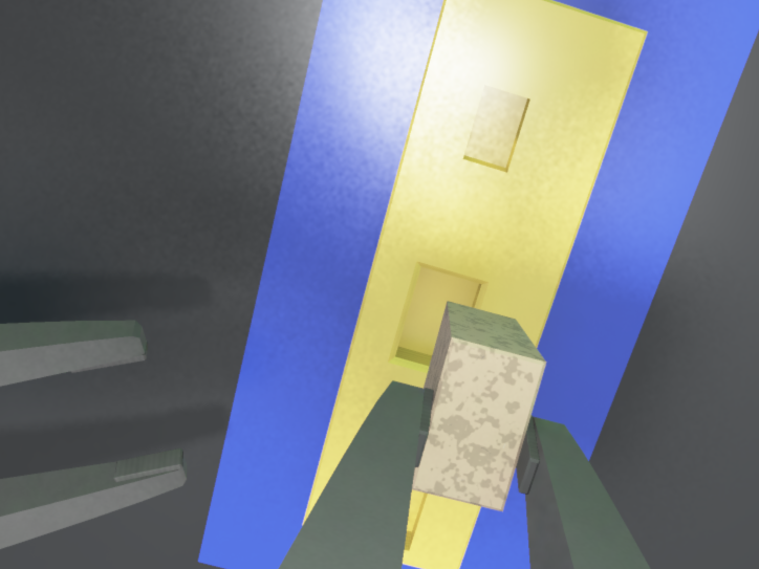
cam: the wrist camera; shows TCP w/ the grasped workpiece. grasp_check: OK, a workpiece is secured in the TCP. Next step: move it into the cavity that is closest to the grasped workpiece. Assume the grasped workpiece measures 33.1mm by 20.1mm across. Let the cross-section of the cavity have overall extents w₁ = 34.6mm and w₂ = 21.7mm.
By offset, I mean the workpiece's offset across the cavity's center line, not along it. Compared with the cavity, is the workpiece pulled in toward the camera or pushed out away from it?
Pulled in

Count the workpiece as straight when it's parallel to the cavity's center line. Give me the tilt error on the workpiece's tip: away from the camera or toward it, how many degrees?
Away from the camera, 10.4°

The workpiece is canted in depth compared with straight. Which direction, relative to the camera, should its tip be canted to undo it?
Toward the camera

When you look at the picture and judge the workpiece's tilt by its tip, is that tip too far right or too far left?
The tip is too far left.

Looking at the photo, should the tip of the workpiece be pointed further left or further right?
It should be pointed further right.

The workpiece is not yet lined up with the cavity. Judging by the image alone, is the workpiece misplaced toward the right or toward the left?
Toward the right

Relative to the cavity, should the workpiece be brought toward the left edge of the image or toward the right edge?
It should be brought toward the left edge.

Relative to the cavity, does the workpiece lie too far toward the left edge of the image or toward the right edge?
It lies too far toward the right edge.
